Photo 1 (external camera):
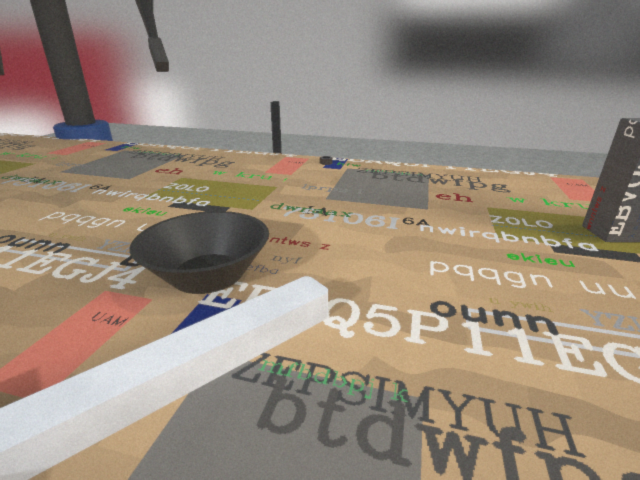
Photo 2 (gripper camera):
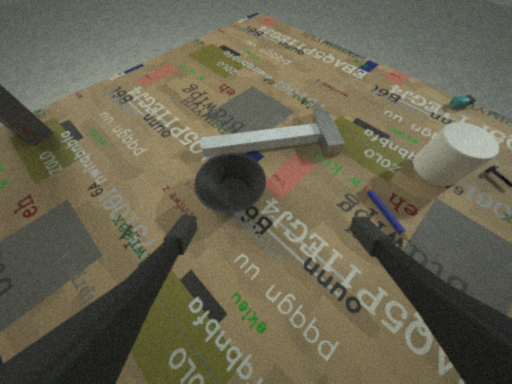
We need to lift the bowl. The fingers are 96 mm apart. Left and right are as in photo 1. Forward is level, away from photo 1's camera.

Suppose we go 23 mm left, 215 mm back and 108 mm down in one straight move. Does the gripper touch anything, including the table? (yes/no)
no
